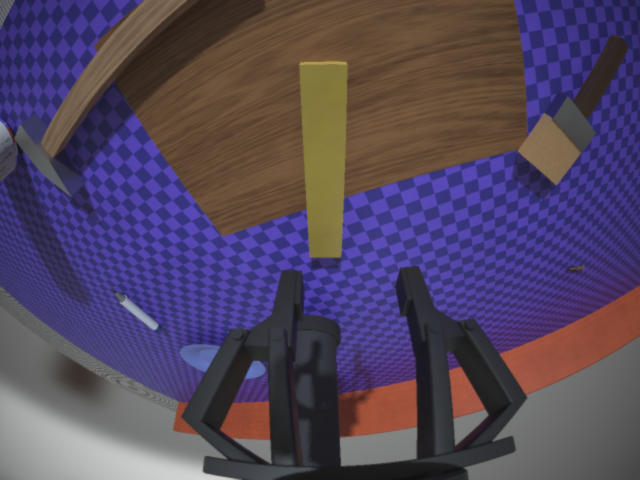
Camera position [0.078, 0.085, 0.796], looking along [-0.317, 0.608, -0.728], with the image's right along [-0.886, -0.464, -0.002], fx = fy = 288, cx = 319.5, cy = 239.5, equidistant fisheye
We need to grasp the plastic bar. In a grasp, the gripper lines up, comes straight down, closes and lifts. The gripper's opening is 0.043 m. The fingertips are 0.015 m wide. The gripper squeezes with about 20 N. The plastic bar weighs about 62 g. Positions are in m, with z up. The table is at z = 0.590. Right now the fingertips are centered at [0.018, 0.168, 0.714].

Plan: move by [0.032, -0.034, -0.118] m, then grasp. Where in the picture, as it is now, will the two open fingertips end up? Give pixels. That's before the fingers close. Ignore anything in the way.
[291, 103] and [352, 101]

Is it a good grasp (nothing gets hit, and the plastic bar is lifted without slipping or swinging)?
Yes
